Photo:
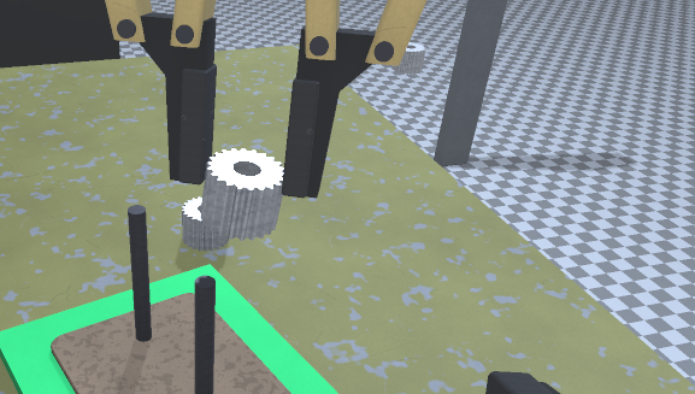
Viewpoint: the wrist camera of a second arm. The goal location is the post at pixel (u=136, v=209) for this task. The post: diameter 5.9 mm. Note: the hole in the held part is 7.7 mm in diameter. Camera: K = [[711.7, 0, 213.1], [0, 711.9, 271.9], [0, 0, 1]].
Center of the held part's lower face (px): (238, 217)
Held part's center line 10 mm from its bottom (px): (243, 187)
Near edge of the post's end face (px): (136, 214)
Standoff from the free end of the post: 12.6 mm
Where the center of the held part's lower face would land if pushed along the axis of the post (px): (236, 254)
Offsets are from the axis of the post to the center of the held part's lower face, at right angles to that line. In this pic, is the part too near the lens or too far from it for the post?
Too near
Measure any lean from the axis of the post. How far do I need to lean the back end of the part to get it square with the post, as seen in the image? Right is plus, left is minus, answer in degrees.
-6°
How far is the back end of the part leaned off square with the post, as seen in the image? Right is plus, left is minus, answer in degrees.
6°
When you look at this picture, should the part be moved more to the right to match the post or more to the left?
left
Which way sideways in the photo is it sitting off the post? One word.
right
